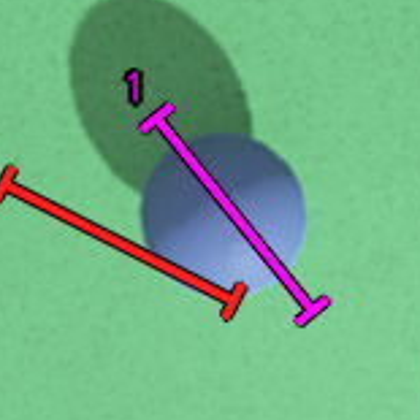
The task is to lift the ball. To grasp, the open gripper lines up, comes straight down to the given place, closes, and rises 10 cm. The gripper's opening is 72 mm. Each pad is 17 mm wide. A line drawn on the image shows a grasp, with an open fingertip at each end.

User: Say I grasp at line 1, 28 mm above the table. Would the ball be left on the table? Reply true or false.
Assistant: false
